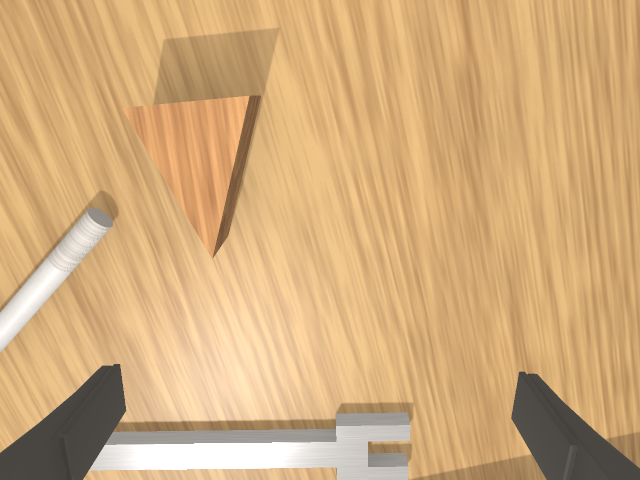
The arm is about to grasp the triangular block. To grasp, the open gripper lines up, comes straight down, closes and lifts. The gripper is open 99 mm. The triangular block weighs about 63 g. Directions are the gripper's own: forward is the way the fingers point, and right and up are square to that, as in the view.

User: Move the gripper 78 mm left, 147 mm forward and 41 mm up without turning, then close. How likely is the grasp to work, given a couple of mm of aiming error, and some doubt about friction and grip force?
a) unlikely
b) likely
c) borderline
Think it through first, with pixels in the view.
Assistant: Open fingertips: [84, 150] and [269, 153]
Their height above the table: 23 mm
Way in: clear.
The fingers overlap it by 19 mm from their tips.
Width at the pads: 49 mm
Once gripped, the pads press on it about 20° from head-on.
Weight: about 63 g
Center of mass: [205, 152], 1 mm horizontally from the middle of where it's gripped
The pads can hold that.
Answer: b

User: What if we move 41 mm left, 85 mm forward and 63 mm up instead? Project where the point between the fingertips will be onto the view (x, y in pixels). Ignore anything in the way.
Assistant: [219, 116]

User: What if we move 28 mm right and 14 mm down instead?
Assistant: [423, 437]

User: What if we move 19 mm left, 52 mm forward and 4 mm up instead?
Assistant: [268, 290]

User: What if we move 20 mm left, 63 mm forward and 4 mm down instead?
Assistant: [267, 298]

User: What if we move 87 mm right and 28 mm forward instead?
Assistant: [598, 340]

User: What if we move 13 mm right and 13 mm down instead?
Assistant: [369, 434]

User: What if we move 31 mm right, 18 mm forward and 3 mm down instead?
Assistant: [424, 365]
